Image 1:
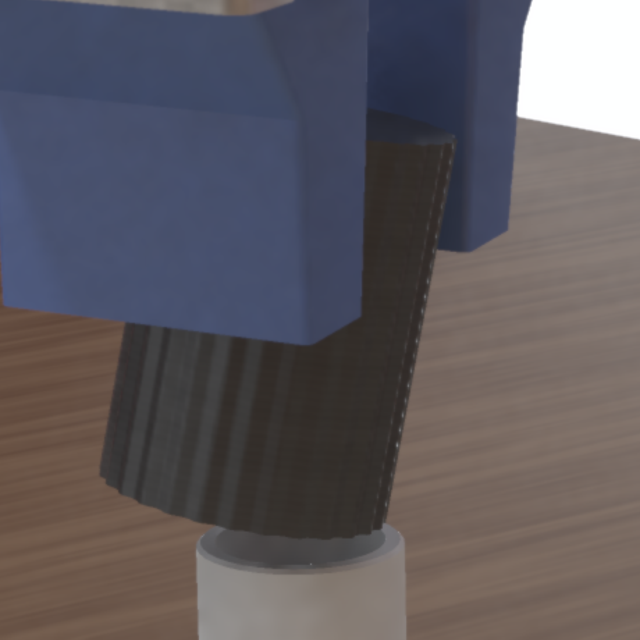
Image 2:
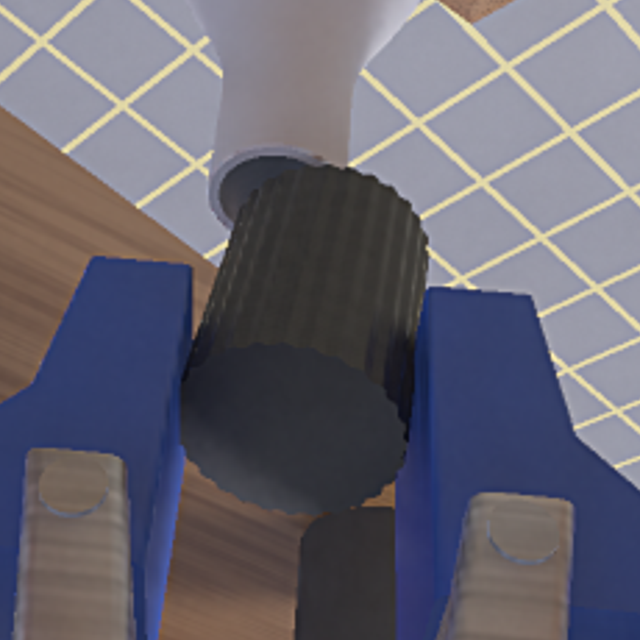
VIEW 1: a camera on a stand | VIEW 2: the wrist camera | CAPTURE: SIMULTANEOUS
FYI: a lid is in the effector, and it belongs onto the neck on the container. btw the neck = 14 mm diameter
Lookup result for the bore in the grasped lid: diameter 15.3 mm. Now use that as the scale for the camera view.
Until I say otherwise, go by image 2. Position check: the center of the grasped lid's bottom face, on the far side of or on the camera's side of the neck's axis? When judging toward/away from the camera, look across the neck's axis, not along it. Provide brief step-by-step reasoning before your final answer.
Image 2: leading end at (329, 247), neck at (276, 198)
Image 1: leading end at (242, 494), neck at (300, 539)
Let g be the gap along the axis, d the offset away from image 2's camera, and s the offset to the right in image 2
s ≈ 5.6 mm
In image 2 it looks 4.2 mm out along the axis: 0.69 g + 0.72 d - 0.02 s = 4.2
In image 1 it looks -3.7 mm across the axis (right is positive): -0.93 d - 0.38 s = -3.7
Solving: g = 4.5 mm, d = 1.7 mm
Answer: far side

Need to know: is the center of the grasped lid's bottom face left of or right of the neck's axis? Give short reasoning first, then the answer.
Leading end at (329, 247), neck at (276, 198)
Gap along the axis ≈ 4.5 mm
Pushed straight on, it lands at (331, 215)
Its miss has a component of 56.4 px right
Scale that way ≈ 10.11 px/mm
Offset = 56.4 / 10.11 = 5.6 mm
Answer: right

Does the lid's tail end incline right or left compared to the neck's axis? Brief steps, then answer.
Leading end at (329, 247)
20 mm back along its center line: (298, 386)
If it were straight, that would be at (320, 416)
The difference has a component of 25.1 px left
At about 11.87 px/mm, that's 25.1 / 11.87 = 2.1 mm
Its tail end leans asin(2.1 / 20) = 6° that way, so its leading end points right
Answer: left

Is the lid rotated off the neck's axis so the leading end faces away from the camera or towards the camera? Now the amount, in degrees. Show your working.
If it were straight, the lid would be seen about 46° from end-on
It's seen about 37° from end-on
Its tail end leans 46 - 37 = 9° towards the camera, so its leading end points away from the camera
Answer: away, 9°

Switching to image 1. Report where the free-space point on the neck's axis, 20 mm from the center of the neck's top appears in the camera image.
(294, 247)

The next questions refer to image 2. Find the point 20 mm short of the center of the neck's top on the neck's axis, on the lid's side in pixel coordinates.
(260, 357)

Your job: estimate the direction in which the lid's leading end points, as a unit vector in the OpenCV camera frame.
[0.21, -0.59, 0.78]

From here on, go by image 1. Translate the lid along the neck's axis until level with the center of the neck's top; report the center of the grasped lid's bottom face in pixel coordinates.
(244, 560)

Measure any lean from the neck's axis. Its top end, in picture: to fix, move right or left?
left

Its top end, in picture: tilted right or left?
right

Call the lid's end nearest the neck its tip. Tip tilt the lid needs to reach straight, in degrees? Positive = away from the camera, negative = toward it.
+2°

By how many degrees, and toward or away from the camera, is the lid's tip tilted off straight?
2 degrees, toward the camera.
